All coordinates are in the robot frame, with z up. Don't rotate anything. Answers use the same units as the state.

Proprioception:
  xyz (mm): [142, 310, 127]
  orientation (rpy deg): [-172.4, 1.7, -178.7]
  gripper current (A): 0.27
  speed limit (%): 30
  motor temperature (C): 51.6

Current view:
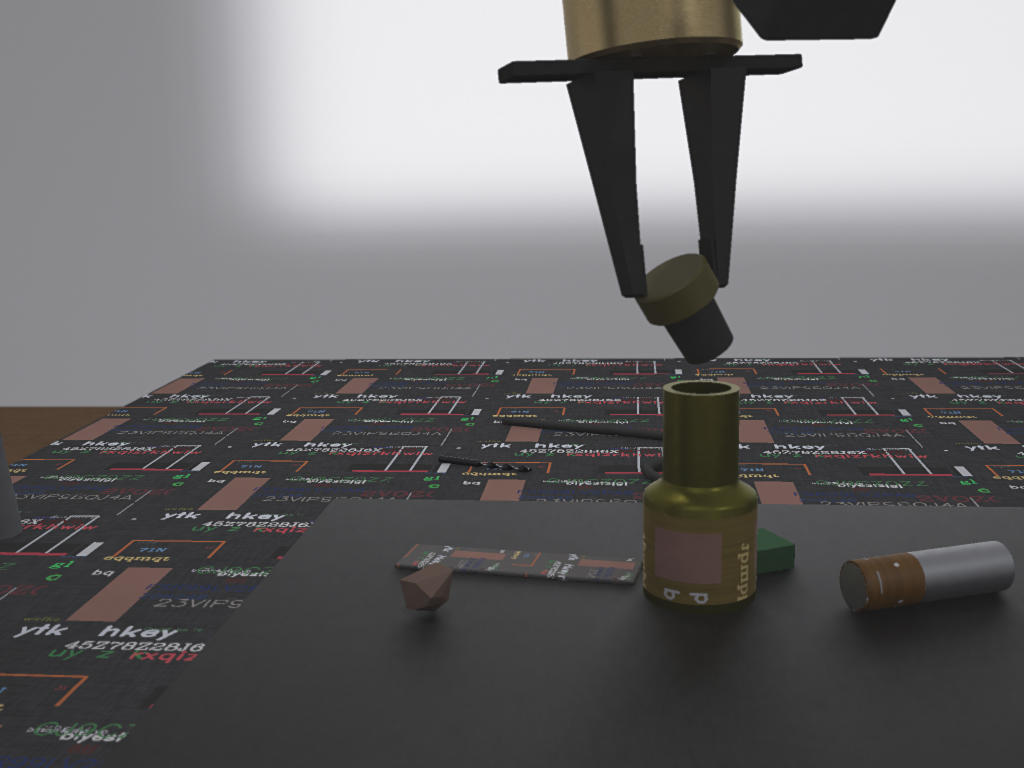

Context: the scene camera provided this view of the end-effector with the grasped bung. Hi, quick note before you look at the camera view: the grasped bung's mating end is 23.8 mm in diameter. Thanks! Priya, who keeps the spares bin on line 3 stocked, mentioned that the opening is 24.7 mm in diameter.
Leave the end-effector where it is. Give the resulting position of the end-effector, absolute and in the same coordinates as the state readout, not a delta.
[142, 310, 127]
